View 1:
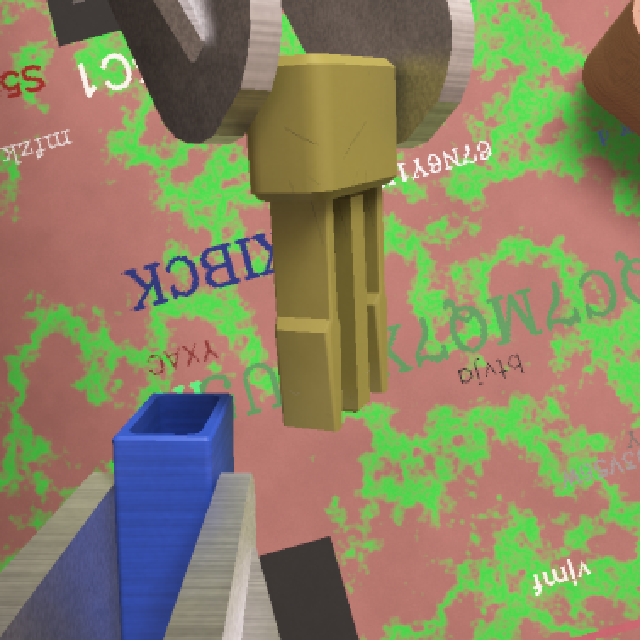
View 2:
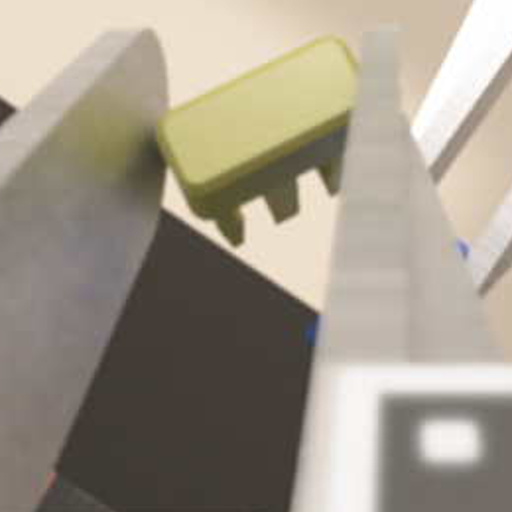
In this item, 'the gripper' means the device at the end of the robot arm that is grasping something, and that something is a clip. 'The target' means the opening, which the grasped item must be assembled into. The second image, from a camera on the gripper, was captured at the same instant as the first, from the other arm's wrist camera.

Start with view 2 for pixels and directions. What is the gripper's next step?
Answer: Tilt the clip's back end 5.2° to the left and 2.1° toward the bottom of the picture, pivoting on its tip. Roll it 23.8° anticlockwise, as seen from its back end. Move the clip 15 mm to the right and 12 mm toward the bottom of the picture. Then slide it straight in.

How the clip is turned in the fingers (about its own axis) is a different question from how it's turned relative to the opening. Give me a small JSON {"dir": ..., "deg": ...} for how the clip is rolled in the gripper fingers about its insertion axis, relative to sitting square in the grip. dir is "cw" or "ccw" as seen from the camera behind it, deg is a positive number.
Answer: {"dir": "ccw", "deg": 28.8}

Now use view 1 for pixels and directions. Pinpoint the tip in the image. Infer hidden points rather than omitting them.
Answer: (338, 406)

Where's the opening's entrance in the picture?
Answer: (178, 412)

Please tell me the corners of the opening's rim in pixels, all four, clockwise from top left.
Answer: (159, 394), (221, 394), (200, 434), (126, 433)

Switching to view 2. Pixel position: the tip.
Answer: (277, 198)

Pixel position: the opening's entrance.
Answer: (388, 291)

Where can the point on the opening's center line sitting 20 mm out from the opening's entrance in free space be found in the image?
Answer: (383, 272)

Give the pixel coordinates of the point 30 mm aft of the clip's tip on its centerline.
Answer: (268, 136)

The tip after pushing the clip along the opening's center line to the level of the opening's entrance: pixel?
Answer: (278, 199)

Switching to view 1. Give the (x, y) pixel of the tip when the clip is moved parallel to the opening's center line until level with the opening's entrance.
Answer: (338, 414)

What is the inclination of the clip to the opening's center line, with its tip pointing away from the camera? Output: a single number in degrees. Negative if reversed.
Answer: +4.6

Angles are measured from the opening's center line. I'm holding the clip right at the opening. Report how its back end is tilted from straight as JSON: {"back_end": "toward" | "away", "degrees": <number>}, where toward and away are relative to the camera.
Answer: {"back_end": "toward", "degrees": 4.6}

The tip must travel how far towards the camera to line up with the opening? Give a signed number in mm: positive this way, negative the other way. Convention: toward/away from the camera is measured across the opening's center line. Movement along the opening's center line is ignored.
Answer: -2
